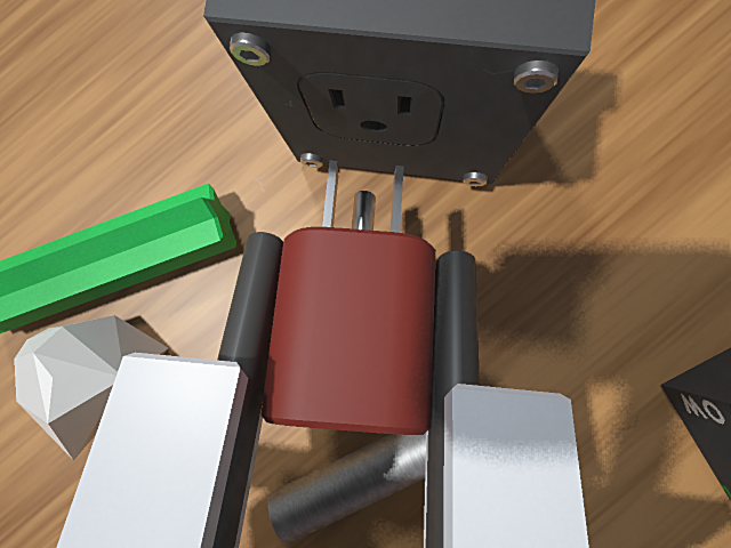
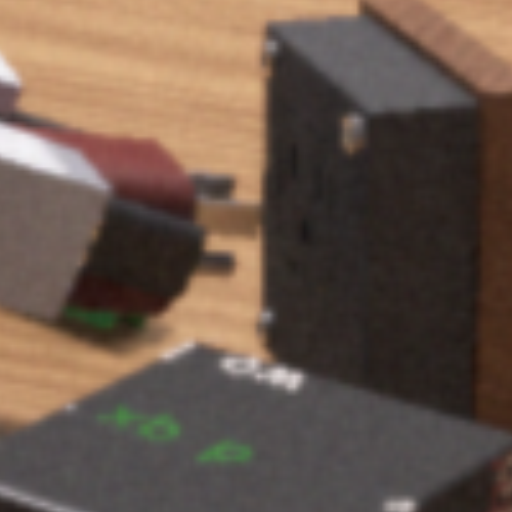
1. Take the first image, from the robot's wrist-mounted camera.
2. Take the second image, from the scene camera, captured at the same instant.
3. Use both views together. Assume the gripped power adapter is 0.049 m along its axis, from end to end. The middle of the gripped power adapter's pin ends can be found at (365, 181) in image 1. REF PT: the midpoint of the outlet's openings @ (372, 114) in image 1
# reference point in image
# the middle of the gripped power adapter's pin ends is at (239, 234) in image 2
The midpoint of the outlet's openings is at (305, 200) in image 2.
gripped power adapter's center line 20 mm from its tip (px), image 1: (358, 273)
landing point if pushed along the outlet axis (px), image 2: (304, 228)
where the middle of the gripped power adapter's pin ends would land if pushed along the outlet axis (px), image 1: (373, 125)

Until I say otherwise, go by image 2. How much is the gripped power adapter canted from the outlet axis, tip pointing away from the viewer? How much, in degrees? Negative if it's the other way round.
8

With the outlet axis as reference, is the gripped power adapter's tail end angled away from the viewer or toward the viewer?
toward
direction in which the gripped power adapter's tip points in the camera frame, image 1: [0.07, -0.96, 0.28]
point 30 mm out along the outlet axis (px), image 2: (144, 214)

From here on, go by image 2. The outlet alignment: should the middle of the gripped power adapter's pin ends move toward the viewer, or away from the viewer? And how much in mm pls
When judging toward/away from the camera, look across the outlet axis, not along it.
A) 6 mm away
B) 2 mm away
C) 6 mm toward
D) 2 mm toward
D

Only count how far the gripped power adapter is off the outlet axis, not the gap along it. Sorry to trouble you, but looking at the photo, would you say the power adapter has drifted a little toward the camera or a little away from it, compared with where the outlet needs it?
away
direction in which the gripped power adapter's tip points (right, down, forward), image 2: [0.92, 0.15, 0.36]
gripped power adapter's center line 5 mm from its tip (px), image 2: (214, 232)

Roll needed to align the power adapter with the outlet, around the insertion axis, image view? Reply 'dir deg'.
ccw 4

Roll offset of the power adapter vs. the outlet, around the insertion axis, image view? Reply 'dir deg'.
cw 4

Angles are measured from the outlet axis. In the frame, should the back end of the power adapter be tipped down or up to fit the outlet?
down

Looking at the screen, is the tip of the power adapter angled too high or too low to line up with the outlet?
Too low
